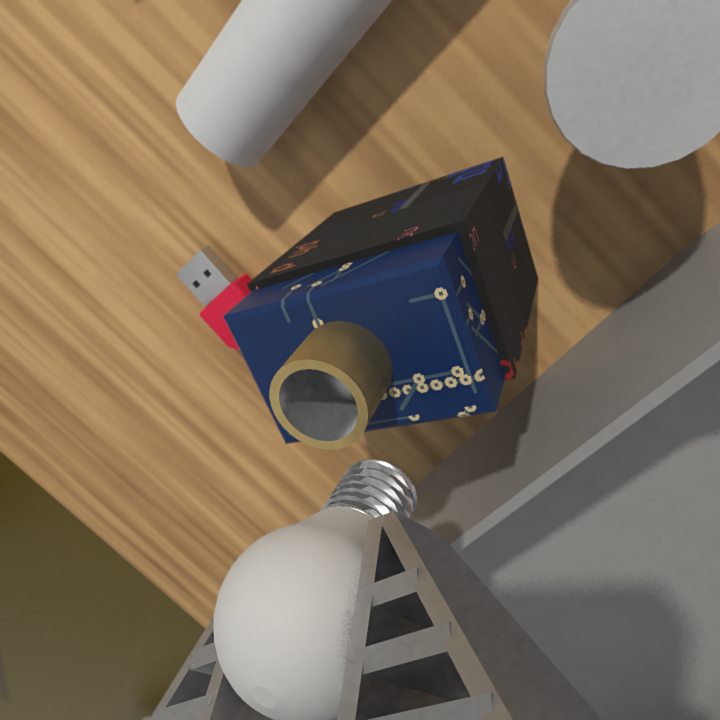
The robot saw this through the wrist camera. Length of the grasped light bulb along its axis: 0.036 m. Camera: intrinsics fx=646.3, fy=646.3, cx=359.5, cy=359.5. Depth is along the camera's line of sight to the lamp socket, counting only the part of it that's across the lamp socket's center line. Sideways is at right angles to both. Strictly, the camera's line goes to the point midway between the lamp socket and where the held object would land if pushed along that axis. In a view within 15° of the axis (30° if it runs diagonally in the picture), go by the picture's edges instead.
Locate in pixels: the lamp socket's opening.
[317, 406]

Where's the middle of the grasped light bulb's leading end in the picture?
[380, 490]

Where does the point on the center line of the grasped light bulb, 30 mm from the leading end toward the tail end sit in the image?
[291, 649]

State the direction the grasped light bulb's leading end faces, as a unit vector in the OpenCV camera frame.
[0.36, -0.42, 0.83]

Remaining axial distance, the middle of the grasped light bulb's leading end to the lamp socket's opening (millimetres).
2.1 mm

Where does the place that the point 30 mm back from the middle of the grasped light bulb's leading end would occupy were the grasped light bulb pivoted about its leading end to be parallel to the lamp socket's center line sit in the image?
[303, 661]

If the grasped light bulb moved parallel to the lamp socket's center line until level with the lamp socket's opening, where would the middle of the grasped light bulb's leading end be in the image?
[384, 481]

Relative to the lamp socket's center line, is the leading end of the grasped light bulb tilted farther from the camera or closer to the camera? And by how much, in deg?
farther, 1°

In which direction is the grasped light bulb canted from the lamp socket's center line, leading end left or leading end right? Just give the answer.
right

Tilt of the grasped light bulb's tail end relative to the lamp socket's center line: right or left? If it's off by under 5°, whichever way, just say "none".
none

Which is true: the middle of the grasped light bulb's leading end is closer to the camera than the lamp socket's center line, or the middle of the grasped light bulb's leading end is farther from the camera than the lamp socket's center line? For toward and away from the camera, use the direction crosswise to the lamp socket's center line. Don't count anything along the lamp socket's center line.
farther
